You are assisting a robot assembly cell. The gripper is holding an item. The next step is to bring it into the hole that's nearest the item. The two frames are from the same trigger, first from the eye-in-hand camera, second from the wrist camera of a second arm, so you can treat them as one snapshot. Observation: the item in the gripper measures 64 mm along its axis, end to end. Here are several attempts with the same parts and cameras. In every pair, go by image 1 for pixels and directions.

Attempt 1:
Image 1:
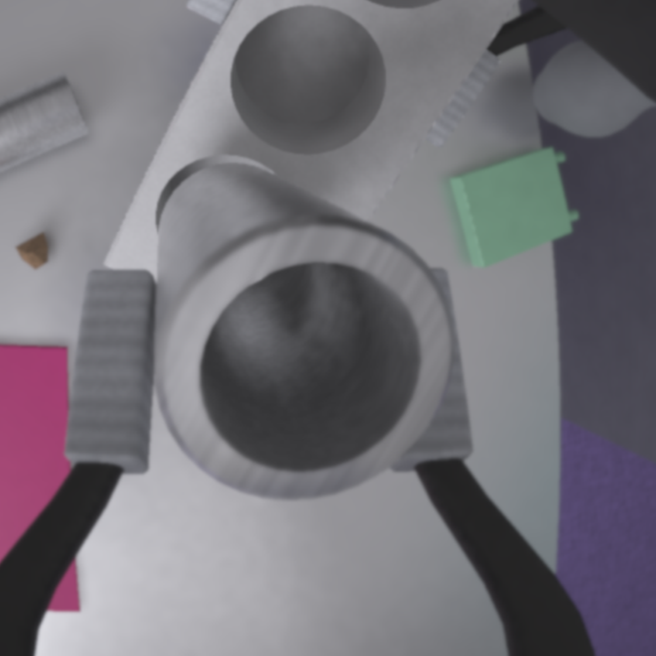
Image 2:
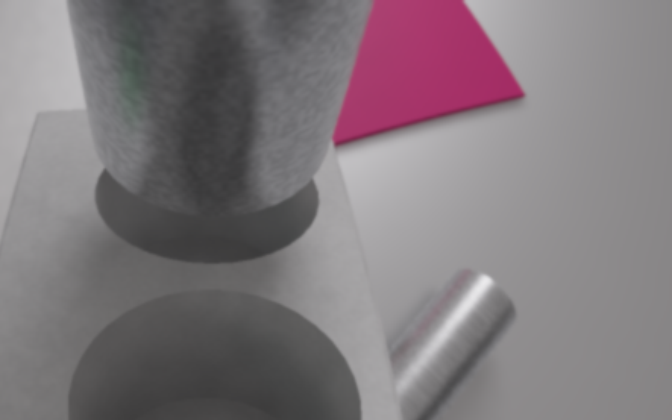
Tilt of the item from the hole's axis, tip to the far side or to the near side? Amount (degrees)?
18° to the far side

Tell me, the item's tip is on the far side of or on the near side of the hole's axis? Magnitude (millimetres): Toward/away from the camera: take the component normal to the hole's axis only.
3.8 mm to the near side

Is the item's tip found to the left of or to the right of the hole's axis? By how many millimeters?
1.5 mm right
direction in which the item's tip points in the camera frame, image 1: [-0.18, -0.26, 0.95]

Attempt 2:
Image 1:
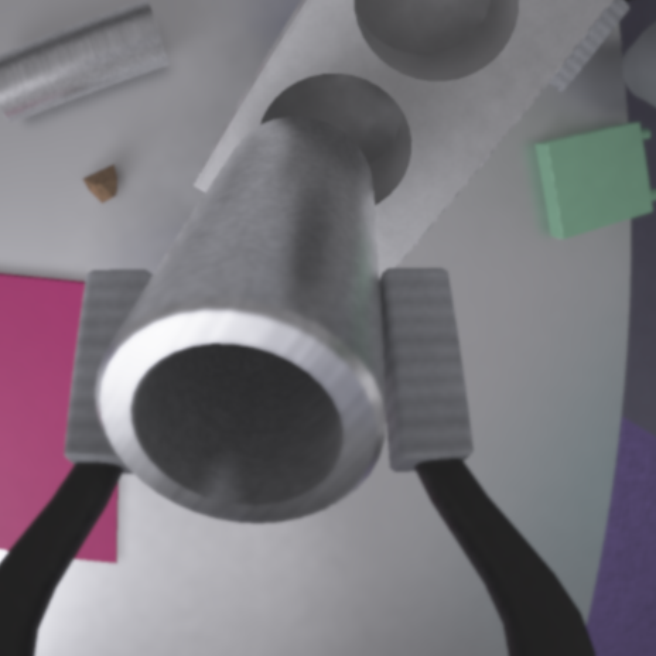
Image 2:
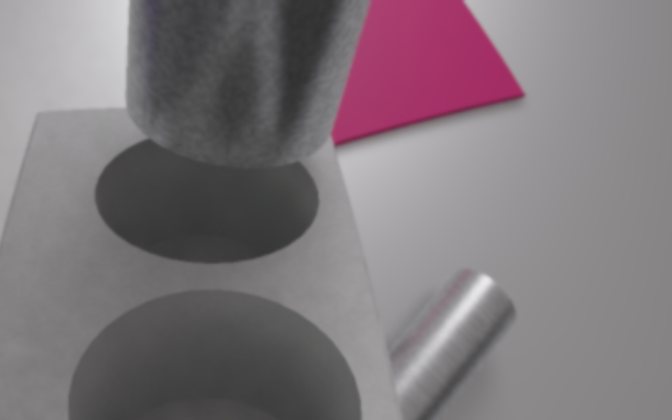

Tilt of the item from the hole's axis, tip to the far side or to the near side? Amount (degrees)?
6° to the far side

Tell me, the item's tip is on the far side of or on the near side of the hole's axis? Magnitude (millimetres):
5.2 mm to the far side

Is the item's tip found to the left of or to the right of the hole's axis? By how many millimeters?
6.1 mm left
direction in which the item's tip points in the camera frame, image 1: [0.11, -0.47, 0.87]
